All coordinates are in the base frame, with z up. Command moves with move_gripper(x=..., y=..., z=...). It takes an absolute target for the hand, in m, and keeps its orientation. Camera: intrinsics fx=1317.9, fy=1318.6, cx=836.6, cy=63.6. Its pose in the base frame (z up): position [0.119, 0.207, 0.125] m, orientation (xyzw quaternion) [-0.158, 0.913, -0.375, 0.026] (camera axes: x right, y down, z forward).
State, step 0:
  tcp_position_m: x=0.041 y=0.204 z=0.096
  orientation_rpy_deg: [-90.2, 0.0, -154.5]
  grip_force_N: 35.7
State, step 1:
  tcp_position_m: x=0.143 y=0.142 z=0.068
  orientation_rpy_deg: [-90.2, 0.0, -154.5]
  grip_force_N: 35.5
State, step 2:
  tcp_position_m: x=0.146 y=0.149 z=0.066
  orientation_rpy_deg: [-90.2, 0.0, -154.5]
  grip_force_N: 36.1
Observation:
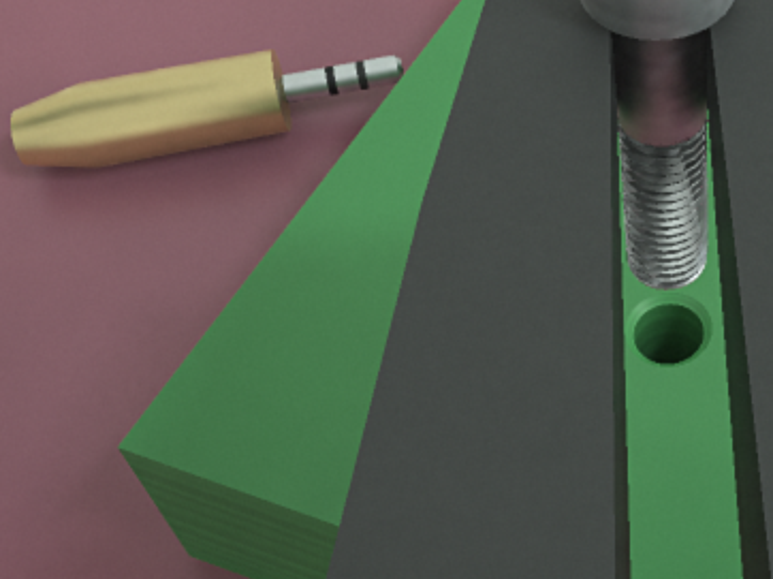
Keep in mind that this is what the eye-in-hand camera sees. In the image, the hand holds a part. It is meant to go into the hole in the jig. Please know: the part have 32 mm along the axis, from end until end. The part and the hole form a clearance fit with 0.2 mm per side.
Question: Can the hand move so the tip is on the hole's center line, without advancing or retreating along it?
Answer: move_gripper(x=0.150, y=0.141, z=0.066)
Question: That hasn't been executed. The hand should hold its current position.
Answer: move_gripper(x=0.146, y=0.149, z=0.066)
